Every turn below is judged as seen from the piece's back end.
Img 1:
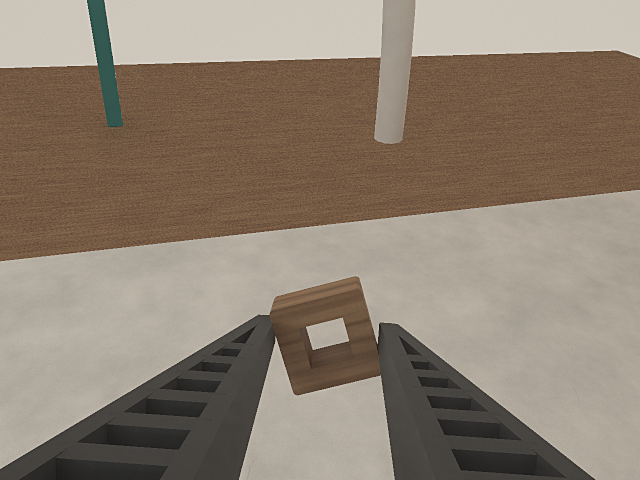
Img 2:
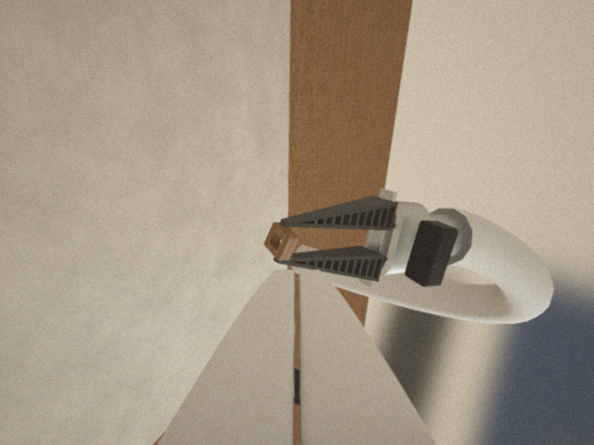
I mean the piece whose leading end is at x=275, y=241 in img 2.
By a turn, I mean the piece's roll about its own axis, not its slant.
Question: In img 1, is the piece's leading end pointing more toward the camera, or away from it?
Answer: Away
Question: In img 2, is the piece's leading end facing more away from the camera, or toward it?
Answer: Toward
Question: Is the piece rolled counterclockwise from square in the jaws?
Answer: Yes
